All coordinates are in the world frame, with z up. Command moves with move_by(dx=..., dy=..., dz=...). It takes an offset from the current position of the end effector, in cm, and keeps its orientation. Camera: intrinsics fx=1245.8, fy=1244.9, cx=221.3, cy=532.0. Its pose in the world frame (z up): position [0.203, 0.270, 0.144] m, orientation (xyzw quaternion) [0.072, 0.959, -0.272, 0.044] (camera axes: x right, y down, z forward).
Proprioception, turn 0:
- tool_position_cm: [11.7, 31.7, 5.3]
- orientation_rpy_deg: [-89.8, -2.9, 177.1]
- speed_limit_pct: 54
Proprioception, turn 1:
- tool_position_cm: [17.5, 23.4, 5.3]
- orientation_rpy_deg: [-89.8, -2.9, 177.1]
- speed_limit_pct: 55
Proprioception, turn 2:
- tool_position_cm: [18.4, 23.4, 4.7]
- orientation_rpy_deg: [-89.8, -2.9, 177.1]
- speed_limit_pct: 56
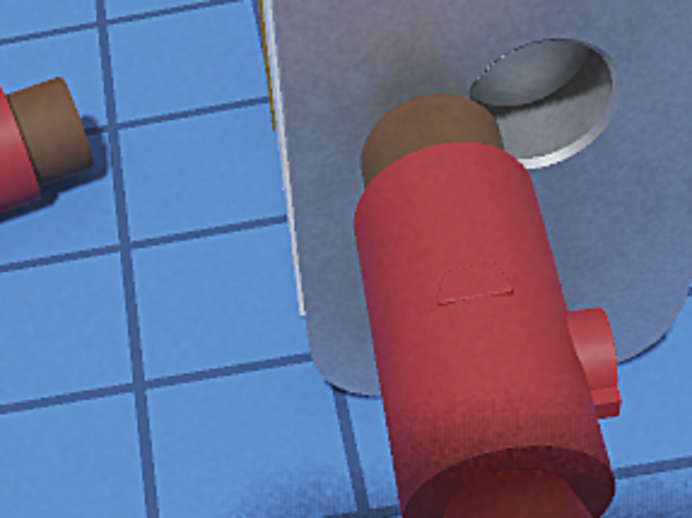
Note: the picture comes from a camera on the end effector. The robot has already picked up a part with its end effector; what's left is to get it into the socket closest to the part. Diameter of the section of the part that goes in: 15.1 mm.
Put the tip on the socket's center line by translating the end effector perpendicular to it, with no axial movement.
move_by(dx=-1.2, dy=0.1, dz=0.1)
